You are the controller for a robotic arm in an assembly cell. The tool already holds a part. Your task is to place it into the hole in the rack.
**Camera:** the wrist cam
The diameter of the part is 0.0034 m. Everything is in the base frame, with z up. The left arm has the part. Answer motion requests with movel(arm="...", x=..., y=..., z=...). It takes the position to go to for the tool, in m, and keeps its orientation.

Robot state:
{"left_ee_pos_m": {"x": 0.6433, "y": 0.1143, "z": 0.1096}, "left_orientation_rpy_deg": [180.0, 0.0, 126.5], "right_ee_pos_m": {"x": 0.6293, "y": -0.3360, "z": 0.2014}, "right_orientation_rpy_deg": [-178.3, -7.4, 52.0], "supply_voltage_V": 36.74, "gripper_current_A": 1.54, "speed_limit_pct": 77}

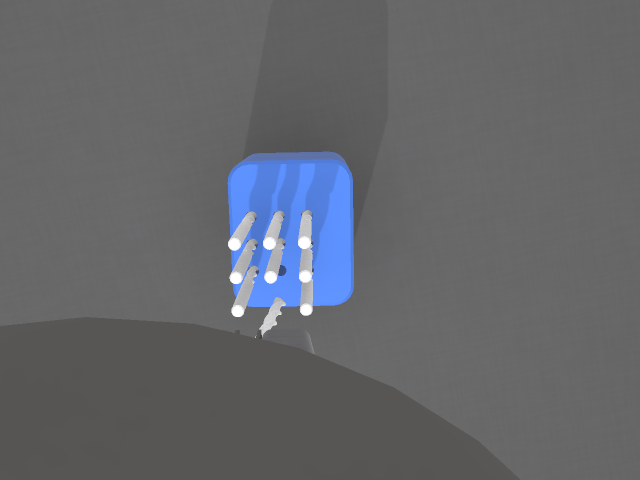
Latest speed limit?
77%
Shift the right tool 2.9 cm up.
movel(arm="right", x=0.6293, y=-0.3360, z=0.2304)
